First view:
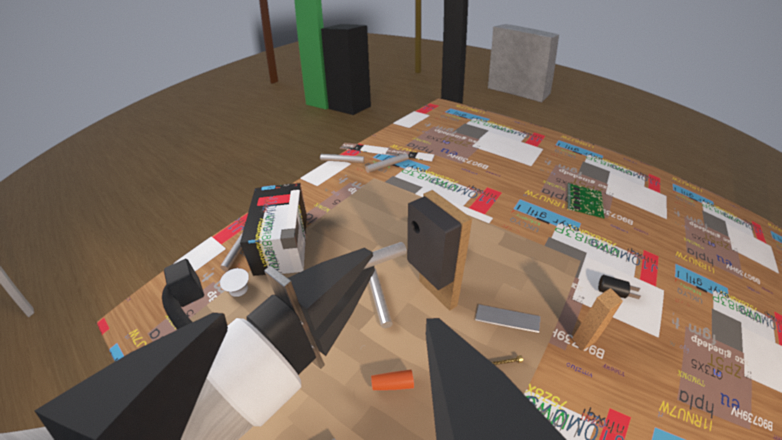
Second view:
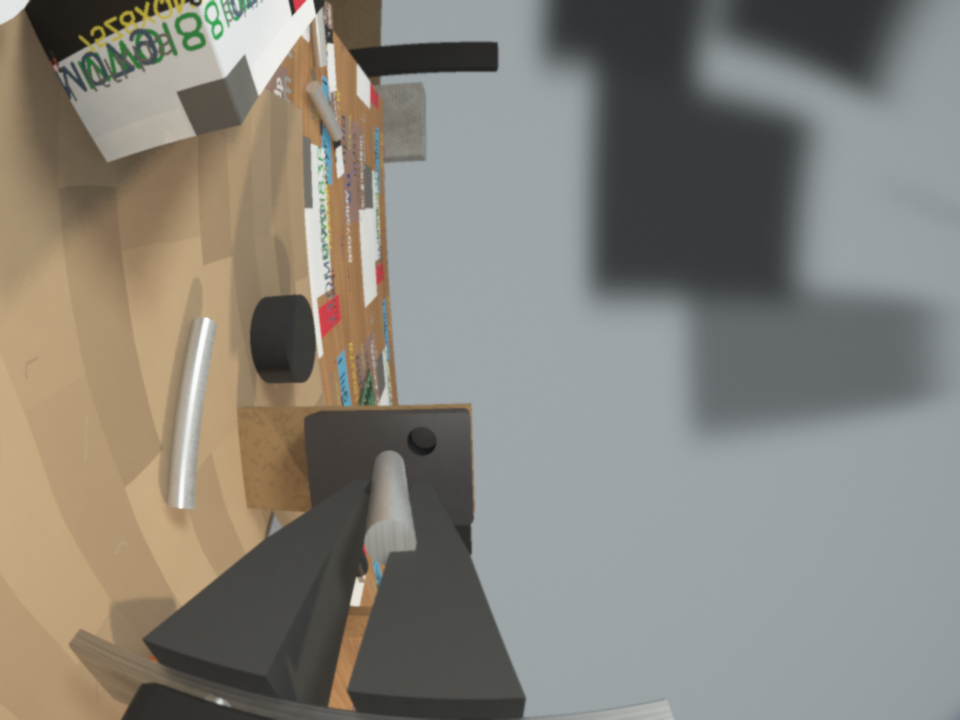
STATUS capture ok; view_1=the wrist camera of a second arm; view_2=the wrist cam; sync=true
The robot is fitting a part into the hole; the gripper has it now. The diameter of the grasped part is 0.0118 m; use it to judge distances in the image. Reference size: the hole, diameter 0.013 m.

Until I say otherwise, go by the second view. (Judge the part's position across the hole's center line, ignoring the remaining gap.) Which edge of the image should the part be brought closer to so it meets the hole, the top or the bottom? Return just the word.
top
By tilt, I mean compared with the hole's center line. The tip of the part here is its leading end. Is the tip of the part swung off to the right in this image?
No.
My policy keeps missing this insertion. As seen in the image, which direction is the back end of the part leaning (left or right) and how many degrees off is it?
Right, 9 degrees
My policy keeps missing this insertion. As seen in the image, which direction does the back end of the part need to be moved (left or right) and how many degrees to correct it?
Left, 9 degrees
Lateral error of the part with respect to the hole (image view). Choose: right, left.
Left
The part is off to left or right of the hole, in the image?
Left
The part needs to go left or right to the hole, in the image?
Right
